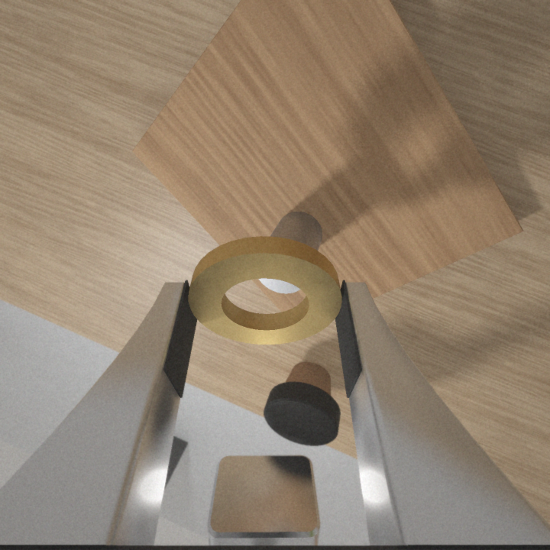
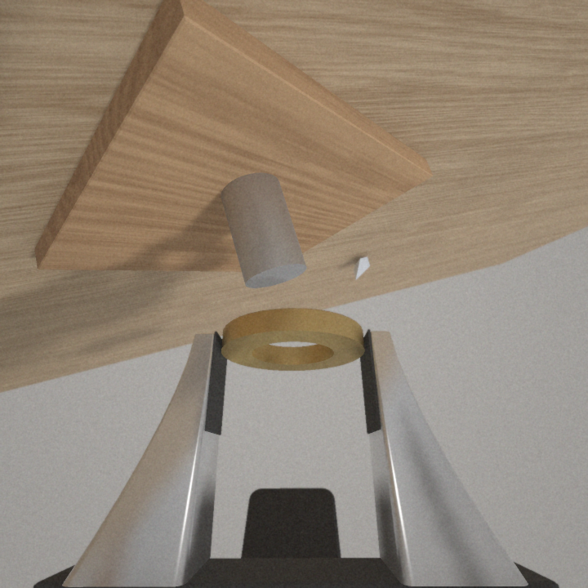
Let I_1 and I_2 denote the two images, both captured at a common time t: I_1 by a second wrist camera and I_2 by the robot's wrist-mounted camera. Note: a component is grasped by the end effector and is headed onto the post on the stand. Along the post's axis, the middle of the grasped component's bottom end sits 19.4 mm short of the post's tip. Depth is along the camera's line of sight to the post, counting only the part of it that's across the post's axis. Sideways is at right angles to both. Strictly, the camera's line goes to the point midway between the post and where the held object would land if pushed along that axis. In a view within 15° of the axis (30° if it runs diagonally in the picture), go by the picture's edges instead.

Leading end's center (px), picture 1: (265, 290)
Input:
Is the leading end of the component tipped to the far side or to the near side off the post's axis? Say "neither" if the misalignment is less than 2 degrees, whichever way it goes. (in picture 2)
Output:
Far side
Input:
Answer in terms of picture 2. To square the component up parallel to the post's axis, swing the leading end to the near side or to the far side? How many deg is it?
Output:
14.8 degrees to the near side
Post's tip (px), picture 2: (276, 276)
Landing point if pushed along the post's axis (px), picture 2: (276, 280)
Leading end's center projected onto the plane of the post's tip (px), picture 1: (281, 259)
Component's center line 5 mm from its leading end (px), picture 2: (293, 349)
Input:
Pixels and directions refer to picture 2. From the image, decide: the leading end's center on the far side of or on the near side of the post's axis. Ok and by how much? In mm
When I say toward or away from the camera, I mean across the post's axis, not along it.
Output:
5.3 mm to the far side
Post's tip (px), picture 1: (280, 270)
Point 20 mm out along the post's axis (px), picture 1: (264, 304)
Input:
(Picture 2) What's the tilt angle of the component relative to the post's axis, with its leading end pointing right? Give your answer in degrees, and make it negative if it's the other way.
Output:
15.5
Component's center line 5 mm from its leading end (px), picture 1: (265, 302)
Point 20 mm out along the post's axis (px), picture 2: (293, 335)
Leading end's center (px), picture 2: (292, 335)
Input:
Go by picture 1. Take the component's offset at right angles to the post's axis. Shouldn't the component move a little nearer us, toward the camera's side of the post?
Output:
No
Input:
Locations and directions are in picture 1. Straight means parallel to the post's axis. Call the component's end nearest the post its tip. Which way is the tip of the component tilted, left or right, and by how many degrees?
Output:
Left, 19.9 degrees
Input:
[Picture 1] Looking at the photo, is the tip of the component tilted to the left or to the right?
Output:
To the left.
